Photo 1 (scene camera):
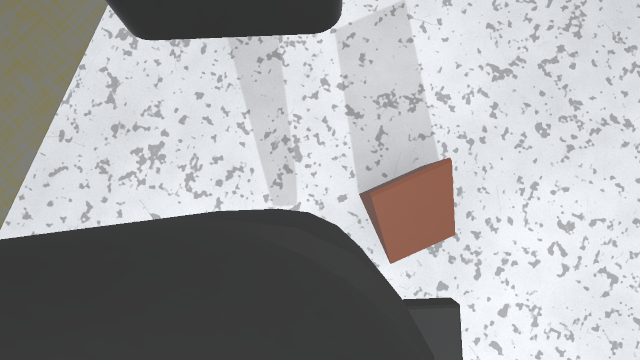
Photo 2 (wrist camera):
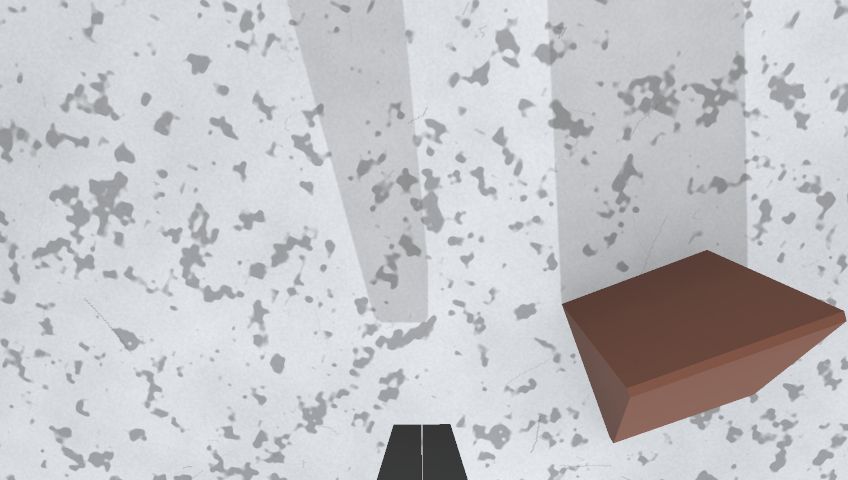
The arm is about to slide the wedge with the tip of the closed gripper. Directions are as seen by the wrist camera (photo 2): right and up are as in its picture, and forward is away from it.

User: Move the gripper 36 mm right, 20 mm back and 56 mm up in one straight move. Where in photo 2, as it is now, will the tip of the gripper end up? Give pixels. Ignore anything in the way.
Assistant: (598, 206)

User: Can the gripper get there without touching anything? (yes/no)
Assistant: yes
